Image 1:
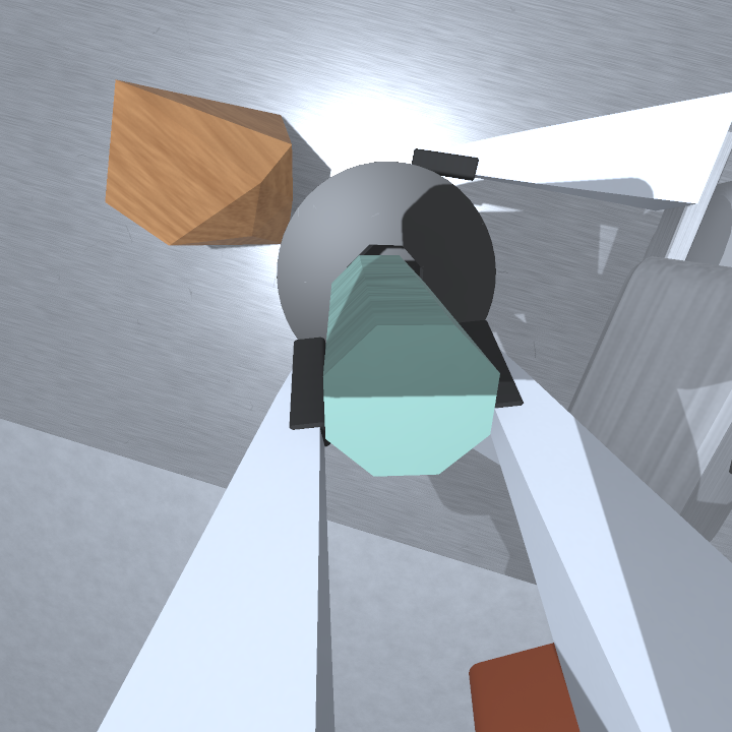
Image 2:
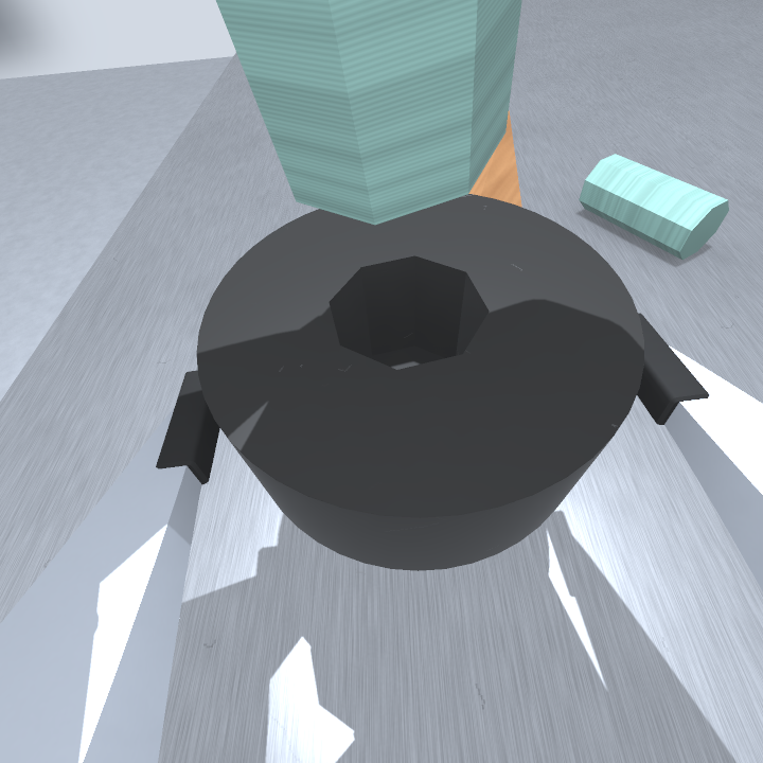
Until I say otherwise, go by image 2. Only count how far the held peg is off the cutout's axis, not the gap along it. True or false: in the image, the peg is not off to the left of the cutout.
False
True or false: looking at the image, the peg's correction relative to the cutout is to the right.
True
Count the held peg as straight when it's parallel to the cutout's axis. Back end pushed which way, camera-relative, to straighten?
Away from the camera.
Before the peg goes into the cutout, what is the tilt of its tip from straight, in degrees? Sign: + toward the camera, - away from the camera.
-10°
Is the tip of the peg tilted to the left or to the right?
The tip is tilted to the right.
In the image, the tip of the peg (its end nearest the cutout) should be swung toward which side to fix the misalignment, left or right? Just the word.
left
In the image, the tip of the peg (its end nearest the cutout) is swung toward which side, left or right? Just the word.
right
